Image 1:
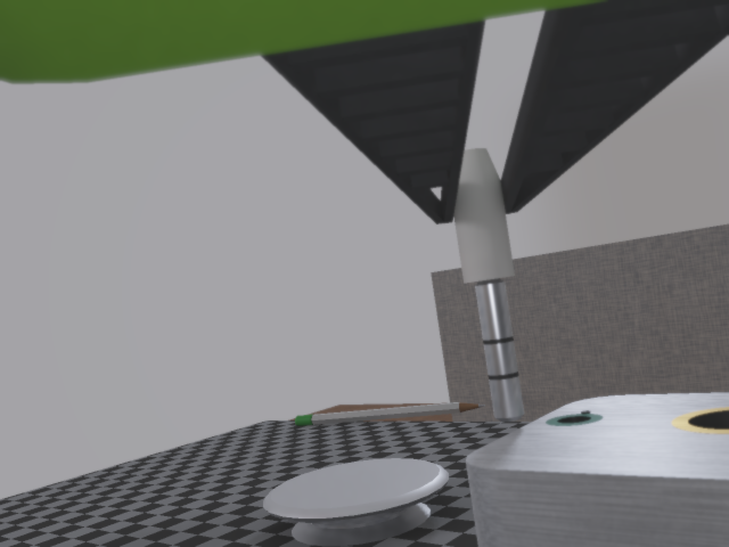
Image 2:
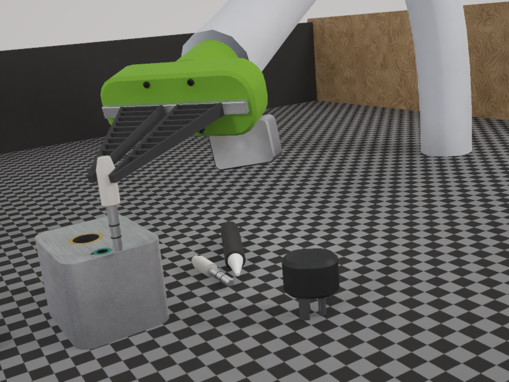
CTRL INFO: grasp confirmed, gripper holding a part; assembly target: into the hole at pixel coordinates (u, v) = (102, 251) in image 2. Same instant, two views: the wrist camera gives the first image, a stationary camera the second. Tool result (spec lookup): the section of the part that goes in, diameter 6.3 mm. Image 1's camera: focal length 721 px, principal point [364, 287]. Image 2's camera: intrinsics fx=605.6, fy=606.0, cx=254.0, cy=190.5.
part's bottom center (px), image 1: [509, 419]
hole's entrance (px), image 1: [574, 419]
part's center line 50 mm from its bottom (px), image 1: [475, 186]
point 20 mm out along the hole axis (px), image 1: [559, 324]
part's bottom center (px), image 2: [118, 251]
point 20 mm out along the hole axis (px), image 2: [97, 220]
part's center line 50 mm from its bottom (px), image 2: [105, 169]
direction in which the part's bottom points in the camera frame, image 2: [0.08, 0.96, 0.27]
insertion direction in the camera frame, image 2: [0.08, 0.96, 0.27]
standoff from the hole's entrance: 1.5 mm
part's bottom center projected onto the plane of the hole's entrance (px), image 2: [118, 253]
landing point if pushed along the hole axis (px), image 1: [511, 426]
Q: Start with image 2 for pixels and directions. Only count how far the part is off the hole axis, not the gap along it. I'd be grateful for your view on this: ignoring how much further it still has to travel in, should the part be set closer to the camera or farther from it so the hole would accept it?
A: farther
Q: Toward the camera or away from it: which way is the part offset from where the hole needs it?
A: Toward
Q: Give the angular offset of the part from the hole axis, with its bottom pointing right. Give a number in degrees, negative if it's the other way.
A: 0
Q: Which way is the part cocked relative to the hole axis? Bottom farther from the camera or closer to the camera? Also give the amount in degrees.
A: 0°
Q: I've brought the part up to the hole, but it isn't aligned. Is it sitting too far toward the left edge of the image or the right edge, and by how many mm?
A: The right edge, 9.2 mm
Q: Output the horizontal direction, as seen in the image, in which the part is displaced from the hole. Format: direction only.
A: right
